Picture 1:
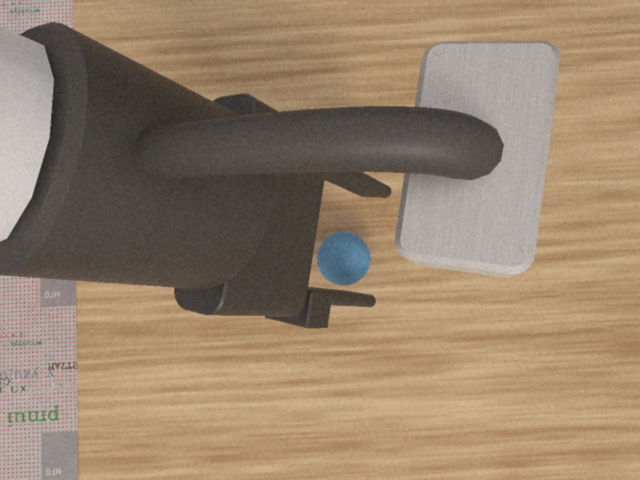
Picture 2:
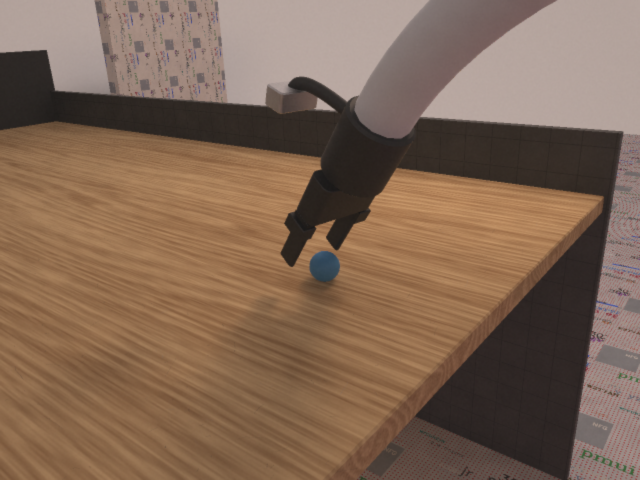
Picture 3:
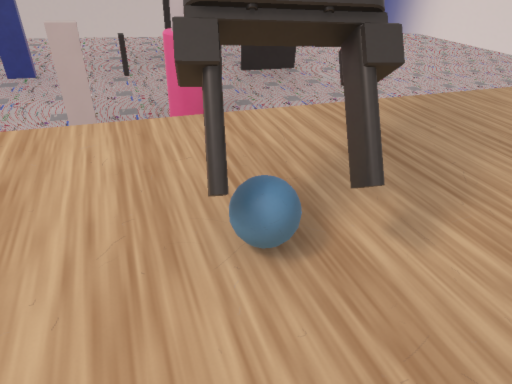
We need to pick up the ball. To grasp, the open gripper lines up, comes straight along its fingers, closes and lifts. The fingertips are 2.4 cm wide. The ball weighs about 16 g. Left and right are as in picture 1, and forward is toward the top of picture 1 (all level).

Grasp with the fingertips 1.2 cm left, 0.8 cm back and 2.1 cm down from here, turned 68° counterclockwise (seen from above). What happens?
It's held firmly, and lifts cleanly.
